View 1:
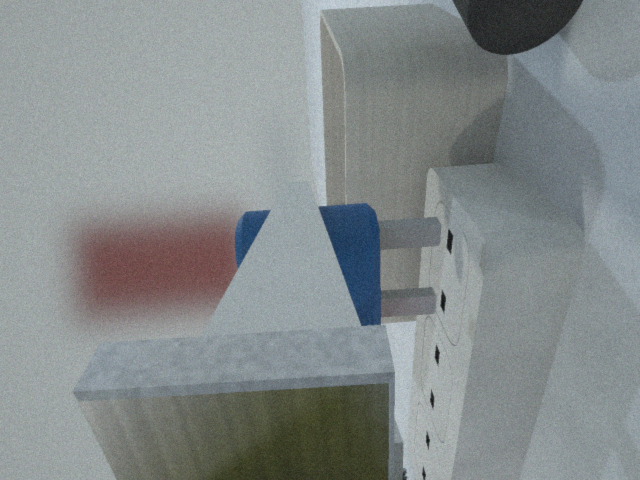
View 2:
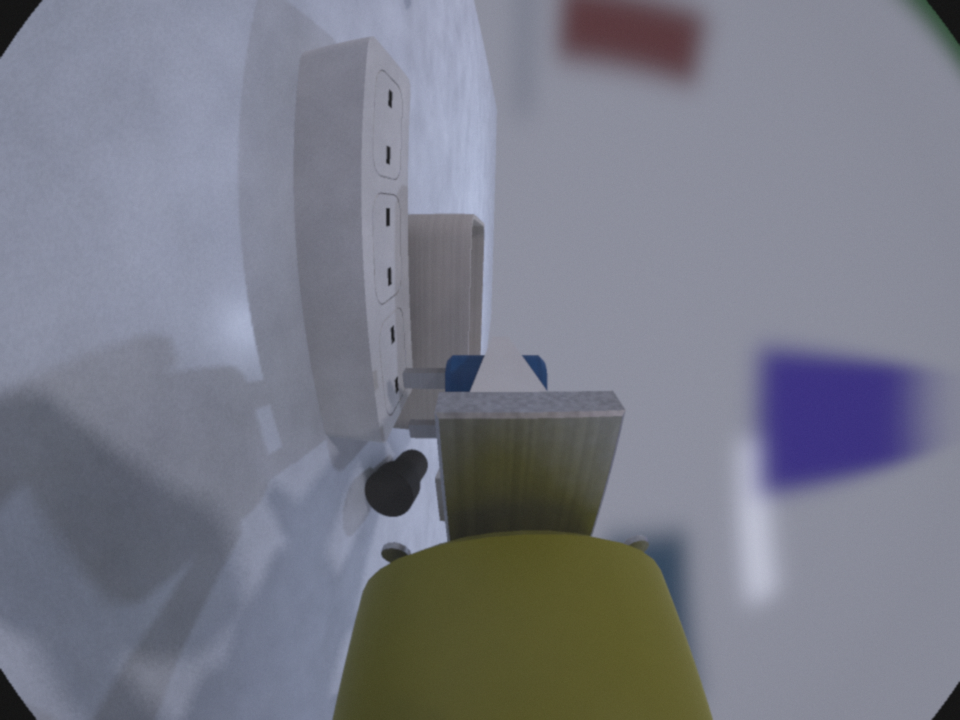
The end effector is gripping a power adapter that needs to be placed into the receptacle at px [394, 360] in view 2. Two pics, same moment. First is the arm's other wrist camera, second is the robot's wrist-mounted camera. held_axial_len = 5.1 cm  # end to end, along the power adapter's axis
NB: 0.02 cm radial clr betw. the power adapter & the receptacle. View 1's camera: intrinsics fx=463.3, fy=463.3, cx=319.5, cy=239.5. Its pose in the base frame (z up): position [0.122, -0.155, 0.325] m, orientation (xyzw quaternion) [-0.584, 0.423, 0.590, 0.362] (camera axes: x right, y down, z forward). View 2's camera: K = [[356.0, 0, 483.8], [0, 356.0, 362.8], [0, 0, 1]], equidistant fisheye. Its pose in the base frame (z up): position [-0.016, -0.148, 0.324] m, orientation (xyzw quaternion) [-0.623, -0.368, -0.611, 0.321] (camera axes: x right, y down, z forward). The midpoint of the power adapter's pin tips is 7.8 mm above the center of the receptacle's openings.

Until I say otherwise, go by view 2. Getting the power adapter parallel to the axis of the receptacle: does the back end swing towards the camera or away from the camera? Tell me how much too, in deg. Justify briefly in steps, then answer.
Tip at (406, 404)
10 mm back along its center line: (432, 404)
If it were straight, that would be at (432, 406)
The difference has a component of 0.2 px away from the camera
At about 0.51 px/mm, that's 0.2 / 0.51 = 0.4 mm
Its back end leans asin(0.4 / 10) = 2° that way, so its tip points towards the camera
=> towards, 2°
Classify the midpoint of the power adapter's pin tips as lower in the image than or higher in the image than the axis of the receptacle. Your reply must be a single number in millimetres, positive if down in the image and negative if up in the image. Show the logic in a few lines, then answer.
Tip at (406, 404), receptacle at (394, 360)
Gap along the axis ≈ 7.8 mm
Pushed straight in, it lands at (387, 403)
Its miss has a component of 42.7 px down in the image
Scale that way ≈ 2.57 px/mm
Offset = 42.7 / 2.57 = 16.6 mm
=> 16.6
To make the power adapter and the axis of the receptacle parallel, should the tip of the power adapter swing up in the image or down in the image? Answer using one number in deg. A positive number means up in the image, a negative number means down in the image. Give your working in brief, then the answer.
Tip at (406, 404)
10 mm back along its center line: (432, 404)
If it were straight, that would be at (432, 406)
The difference has a component of 1.4 px up in the image
At about 2.68 px/mm, that's 1.4 / 2.68 = 0.5 mm
Its back end leans asin(0.5 / 10) = 3° that way, so its tip points down in the image
=> 3
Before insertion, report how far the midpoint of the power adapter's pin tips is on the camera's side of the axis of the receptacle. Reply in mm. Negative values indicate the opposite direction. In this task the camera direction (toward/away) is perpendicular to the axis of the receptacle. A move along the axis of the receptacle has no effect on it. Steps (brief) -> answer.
View 2: tip at (406, 404), receptacle at (394, 360)
View 1: tip at (437, 267), receptacle at (446, 272)
Let g be the gap along the axis, d the offset away from view 2's camera, and s the offset downward in view 2
s ≈ 16.6 mm
In view 2 it looks 5.3 mm out along the axis: 0.96 g + 0.29 d - 0.02 s = 5.3
In view 1 it looks -1.6 mm across the axis (down is positive): -0.89 d - 0.45 s = -1.6
Solving: g = 7.9 mm, d = -6.6 mm
=> 6.6
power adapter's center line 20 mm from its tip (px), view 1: (361, 272)
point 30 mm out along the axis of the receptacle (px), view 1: (348, 280)
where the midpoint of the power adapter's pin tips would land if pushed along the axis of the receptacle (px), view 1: (466, 265)
